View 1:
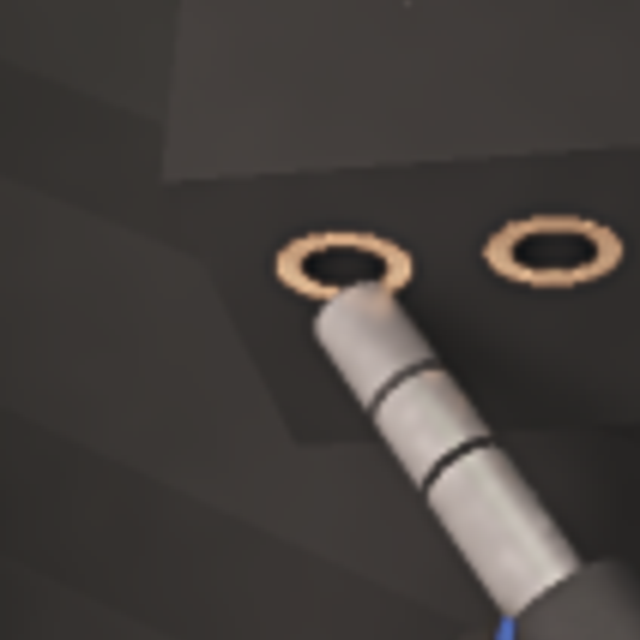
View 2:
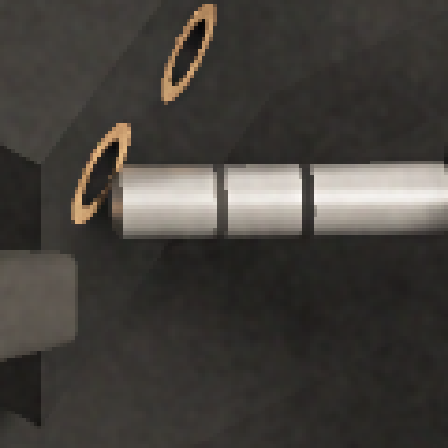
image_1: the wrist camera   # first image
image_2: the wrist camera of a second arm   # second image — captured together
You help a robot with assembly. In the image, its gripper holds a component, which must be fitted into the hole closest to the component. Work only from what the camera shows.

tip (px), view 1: (347, 303)
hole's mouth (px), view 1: (344, 266)
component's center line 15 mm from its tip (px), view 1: (449, 451)
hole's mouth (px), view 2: (100, 173)
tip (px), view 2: (111, 203)
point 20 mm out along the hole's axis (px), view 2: (305, 276)
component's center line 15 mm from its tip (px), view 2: (281, 200)
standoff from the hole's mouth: 1.3 mm
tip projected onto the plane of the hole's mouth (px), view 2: (98, 196)
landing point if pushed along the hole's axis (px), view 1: (347, 287)
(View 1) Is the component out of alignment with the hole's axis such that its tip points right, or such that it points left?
left
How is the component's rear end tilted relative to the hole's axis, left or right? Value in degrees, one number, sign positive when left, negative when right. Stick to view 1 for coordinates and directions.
-31
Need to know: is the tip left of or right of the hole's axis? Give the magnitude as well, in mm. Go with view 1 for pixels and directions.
0.3 mm right
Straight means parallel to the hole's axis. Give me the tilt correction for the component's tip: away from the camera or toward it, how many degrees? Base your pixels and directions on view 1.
Toward the camera, 9°
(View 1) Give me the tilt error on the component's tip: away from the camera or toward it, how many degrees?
Away from the camera, 9°
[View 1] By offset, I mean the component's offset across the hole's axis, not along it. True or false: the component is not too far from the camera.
False
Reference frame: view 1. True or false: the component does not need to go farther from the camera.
True
